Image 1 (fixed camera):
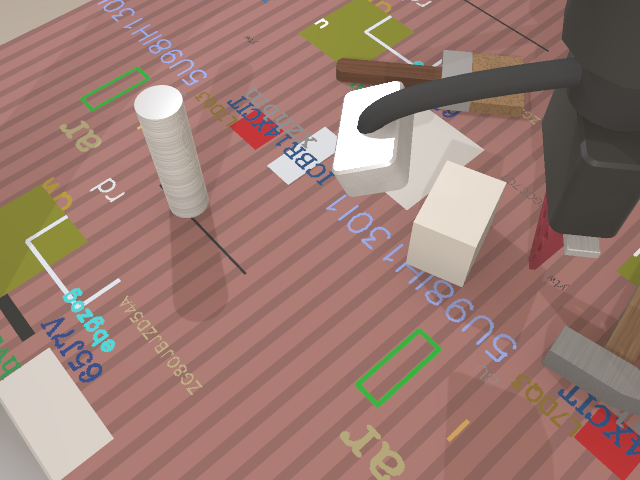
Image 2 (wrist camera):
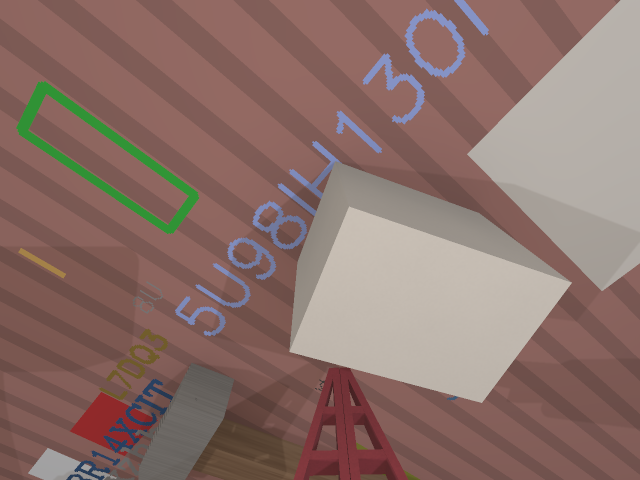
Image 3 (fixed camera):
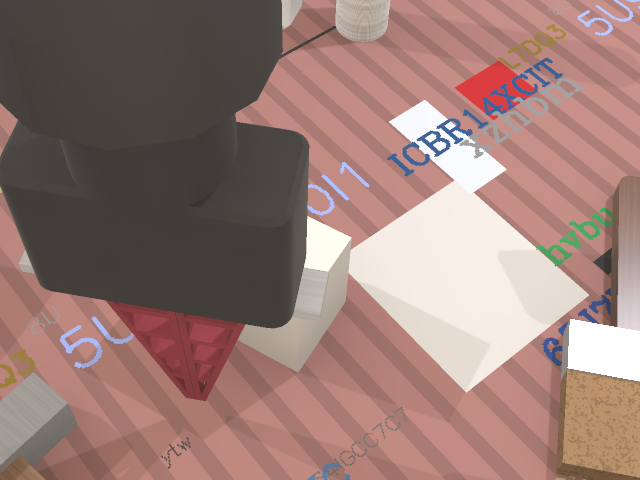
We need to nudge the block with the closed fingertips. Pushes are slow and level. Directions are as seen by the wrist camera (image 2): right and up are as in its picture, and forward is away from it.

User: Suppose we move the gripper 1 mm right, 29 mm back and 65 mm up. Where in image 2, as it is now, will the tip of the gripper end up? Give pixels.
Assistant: (347, 217)

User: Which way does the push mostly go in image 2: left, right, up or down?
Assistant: up

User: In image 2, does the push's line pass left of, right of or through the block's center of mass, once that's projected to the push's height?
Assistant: Left of it

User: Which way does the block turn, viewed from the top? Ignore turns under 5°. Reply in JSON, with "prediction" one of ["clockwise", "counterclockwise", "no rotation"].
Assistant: {"prediction": "clockwise"}
